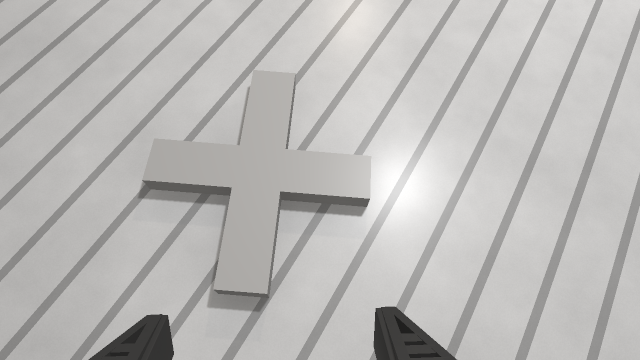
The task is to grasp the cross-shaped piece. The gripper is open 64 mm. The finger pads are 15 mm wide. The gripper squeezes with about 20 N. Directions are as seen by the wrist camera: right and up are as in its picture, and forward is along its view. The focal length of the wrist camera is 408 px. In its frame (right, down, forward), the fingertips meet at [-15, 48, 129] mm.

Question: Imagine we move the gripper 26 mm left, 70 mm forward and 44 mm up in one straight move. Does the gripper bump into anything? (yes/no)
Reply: no
